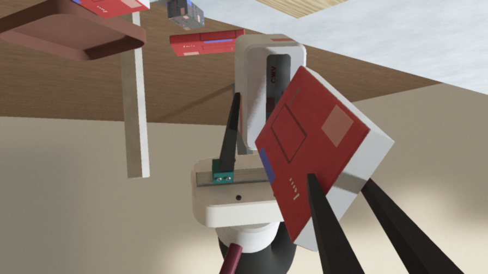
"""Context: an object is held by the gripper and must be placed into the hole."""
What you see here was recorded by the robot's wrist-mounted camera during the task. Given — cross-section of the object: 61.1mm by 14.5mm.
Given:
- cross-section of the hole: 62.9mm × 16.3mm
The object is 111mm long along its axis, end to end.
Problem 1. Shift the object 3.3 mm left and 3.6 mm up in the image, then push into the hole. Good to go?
No. Twist the object 29° counterclockwise, as seen from its rear end. Then make that move, and guide it straight in.
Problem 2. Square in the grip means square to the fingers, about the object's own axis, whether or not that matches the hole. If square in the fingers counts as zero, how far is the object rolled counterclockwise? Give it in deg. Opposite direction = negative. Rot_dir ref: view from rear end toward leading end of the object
-29
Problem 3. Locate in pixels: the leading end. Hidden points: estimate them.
[285, 109]
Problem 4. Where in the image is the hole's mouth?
[277, 100]
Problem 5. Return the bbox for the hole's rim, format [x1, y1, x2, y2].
[265, 53, 291, 144]
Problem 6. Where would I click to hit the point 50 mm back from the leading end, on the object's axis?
[304, 138]
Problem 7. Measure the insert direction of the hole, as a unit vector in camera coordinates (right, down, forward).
[-0.15, -0.36, 0.92]
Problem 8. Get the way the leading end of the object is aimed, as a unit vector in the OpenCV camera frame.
[-0.13, -0.39, 0.91]
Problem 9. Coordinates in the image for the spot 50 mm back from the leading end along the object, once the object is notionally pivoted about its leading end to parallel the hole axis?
[307, 135]
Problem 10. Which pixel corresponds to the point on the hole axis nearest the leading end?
[280, 104]
